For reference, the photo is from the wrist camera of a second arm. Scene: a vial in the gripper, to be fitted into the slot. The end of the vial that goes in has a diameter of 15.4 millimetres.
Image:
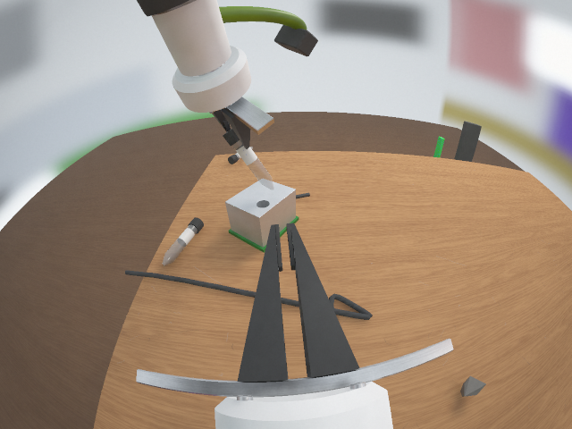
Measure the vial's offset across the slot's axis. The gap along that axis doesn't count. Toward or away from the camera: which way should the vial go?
Toward the camera
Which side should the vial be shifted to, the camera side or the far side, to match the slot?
The camera side, 12 mm.
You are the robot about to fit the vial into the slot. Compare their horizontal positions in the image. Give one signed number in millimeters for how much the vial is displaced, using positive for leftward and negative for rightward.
-13 mm
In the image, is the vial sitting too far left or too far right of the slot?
Right
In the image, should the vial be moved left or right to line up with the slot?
Left
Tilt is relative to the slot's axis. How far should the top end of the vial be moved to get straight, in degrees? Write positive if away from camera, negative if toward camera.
-7°
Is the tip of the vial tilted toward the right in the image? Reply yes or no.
yes
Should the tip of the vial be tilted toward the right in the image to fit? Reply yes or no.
no
